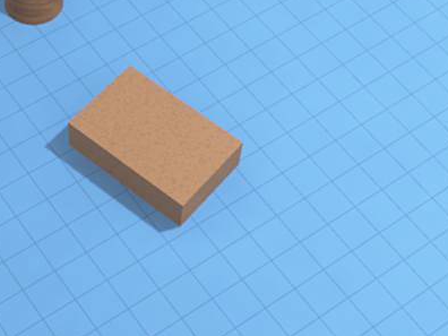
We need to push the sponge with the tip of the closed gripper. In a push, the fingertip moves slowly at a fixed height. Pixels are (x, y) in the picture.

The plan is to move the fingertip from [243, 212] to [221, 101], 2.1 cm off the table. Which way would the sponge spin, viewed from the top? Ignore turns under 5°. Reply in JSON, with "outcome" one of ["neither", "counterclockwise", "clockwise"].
{"outcome": "counterclockwise"}
